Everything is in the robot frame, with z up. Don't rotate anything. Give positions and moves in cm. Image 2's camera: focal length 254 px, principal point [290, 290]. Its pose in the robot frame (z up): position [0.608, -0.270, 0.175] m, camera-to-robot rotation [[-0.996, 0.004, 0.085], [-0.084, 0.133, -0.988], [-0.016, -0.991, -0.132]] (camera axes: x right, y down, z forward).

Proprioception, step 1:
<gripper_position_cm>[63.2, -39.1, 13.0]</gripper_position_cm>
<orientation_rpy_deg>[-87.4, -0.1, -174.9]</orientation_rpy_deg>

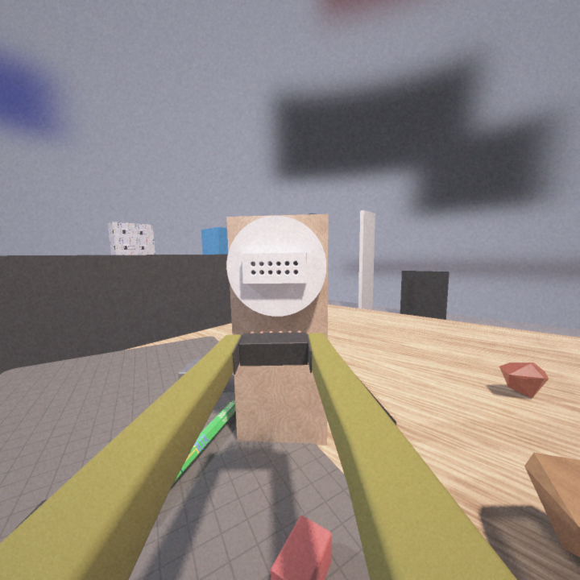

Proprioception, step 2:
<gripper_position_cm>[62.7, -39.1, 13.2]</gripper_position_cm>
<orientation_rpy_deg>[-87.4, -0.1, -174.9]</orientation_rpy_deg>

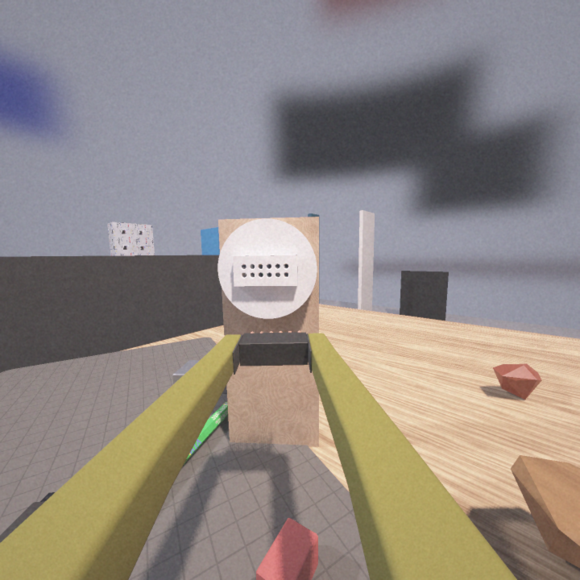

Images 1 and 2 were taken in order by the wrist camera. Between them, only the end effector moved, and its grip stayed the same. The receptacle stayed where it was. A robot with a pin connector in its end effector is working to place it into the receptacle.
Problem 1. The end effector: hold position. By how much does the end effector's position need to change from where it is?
[0.0, 0.0, 0.0]
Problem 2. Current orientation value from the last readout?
[-87.4, -0.1, -174.9]
